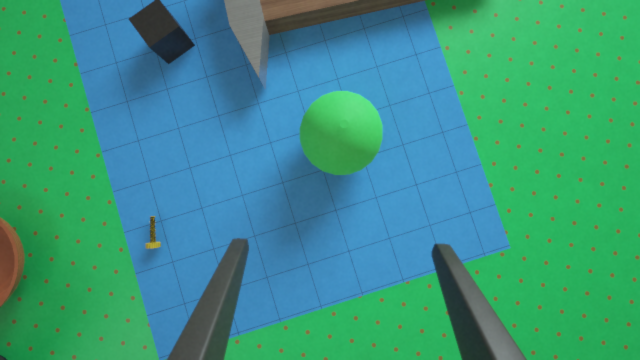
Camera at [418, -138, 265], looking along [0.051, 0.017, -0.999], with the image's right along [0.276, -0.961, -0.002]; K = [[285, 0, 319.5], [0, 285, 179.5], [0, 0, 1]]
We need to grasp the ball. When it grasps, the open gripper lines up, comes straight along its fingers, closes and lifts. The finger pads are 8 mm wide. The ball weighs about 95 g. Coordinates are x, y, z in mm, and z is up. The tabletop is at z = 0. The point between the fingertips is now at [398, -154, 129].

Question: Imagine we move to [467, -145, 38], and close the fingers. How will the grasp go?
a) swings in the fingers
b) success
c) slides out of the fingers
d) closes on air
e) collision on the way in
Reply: b

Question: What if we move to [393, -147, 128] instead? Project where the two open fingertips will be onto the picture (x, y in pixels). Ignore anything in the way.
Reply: [233, 249] and [417, 254]

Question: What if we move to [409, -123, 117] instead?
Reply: [204, 203] and [372, 207]
